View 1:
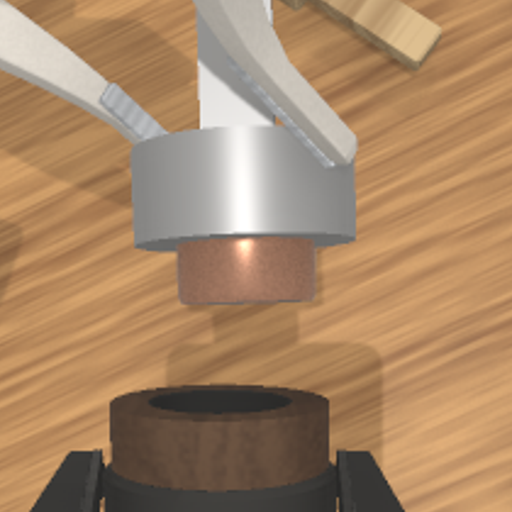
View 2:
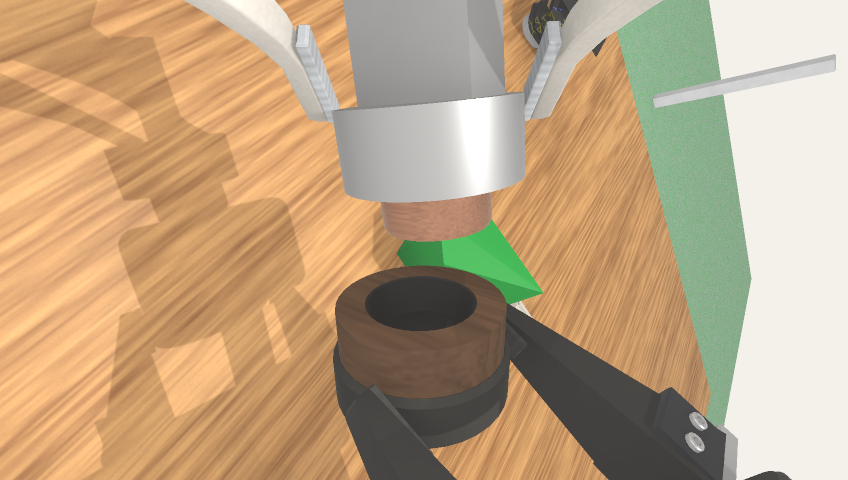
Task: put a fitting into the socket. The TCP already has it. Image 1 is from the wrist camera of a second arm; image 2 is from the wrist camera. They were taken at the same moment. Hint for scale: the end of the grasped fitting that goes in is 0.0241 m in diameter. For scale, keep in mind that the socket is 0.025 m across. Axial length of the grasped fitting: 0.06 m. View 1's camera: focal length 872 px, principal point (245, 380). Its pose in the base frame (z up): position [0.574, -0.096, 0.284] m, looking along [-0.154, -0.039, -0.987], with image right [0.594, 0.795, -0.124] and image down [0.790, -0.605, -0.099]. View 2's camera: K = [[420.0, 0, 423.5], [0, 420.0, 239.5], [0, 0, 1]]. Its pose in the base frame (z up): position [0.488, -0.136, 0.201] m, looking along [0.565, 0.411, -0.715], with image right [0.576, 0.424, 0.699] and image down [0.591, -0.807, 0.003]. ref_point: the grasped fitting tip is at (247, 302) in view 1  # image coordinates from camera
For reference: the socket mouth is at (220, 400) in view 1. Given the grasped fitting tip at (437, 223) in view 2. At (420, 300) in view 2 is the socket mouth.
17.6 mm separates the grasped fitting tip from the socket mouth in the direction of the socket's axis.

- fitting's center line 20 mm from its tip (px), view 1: (243, 186)
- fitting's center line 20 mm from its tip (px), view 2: (429, 132)
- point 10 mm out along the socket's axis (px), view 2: (420, 260)
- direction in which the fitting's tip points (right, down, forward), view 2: [0.09, 0.94, 0.33]
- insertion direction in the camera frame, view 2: [0.01, 0.94, 0.35]
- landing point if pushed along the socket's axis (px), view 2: (437, 293)
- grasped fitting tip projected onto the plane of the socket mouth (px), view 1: (247, 402)

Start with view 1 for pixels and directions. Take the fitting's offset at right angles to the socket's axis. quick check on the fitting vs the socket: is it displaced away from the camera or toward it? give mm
toward the camera, 1.5 mm

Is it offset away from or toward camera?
Toward

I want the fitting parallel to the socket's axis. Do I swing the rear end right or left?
right

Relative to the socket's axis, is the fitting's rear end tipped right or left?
left

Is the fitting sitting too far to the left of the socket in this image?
No

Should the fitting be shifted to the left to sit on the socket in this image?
Yes

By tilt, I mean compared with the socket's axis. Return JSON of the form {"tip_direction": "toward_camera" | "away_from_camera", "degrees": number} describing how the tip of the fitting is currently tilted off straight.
{"tip_direction": "toward_camera", "degrees": 4}

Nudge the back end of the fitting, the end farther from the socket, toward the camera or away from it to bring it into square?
Toward the camera

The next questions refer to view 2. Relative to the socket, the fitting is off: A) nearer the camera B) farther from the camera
B

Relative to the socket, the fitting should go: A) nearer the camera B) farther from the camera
A
